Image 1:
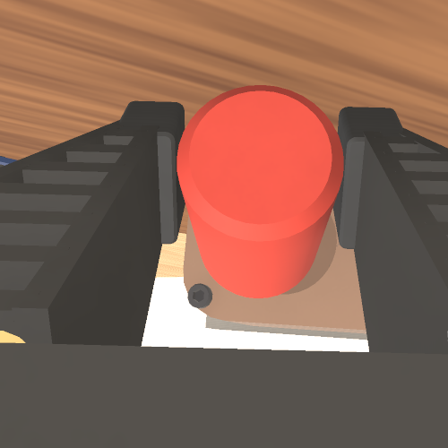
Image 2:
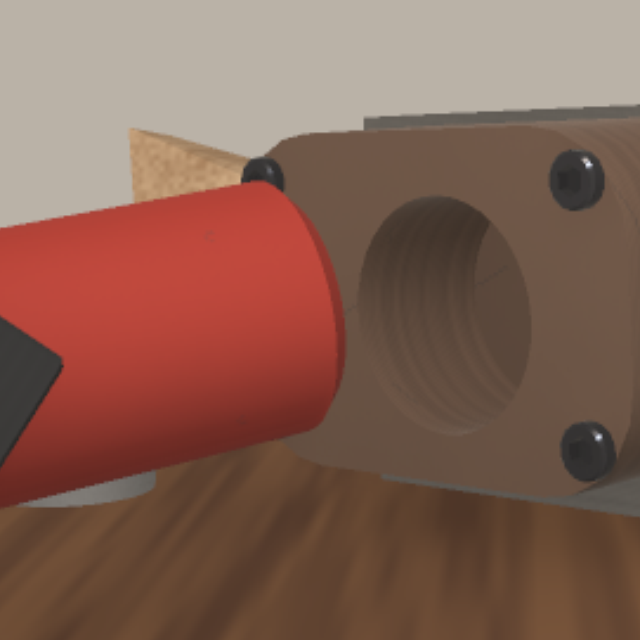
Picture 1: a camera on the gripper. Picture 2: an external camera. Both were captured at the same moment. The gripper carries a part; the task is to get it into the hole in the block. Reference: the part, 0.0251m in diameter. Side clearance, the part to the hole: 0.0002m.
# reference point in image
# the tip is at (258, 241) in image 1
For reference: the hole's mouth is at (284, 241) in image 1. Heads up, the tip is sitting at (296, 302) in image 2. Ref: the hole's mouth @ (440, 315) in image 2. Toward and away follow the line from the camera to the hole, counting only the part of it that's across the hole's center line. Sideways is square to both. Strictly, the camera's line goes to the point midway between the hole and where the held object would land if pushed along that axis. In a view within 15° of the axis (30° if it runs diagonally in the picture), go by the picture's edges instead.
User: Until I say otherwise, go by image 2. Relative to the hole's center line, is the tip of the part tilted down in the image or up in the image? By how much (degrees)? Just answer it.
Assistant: 4 degrees up
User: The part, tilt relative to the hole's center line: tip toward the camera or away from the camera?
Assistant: Toward
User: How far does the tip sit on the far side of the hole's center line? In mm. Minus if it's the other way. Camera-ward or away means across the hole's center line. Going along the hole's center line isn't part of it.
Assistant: -0.6
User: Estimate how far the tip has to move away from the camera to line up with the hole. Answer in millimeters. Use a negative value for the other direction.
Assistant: +0.6
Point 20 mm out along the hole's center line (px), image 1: (260, 225)
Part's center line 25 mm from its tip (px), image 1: (259, 206)
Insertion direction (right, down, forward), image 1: [0.29, 0.23, 0.93]
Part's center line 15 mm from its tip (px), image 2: (155, 333)
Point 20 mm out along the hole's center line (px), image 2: (301, 337)
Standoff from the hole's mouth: 20.6 mm
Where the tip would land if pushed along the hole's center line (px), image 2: (439, 282)
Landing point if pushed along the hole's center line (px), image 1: (283, 255)
